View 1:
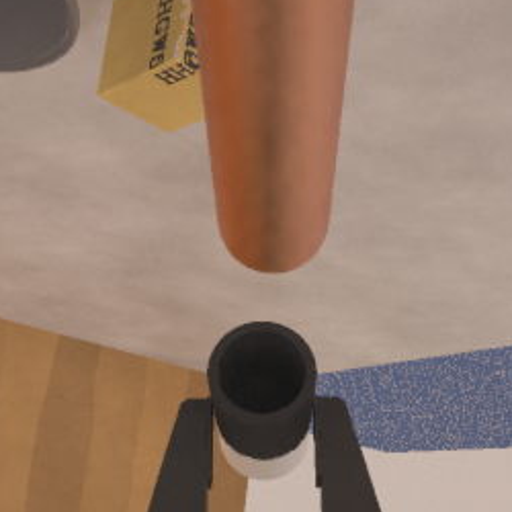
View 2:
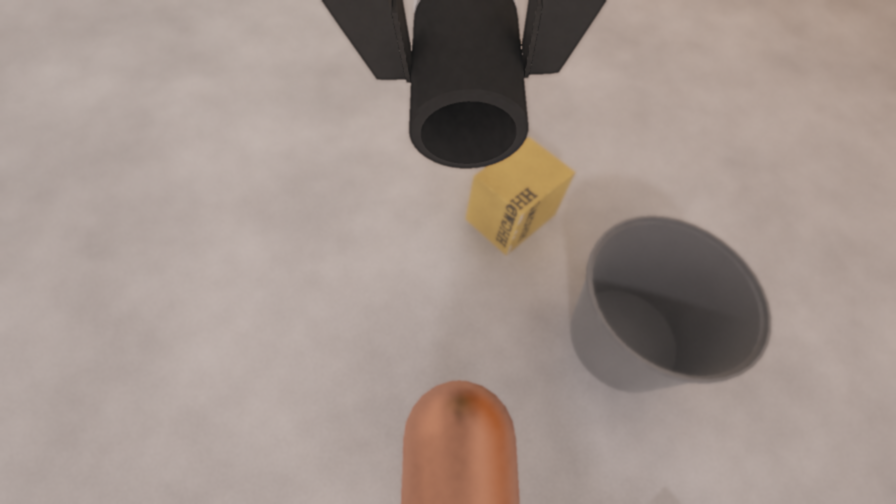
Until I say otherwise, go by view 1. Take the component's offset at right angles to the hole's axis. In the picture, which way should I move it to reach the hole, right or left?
left
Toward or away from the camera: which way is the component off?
Away from the camera
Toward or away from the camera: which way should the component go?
Toward the camera
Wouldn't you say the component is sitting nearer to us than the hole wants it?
No
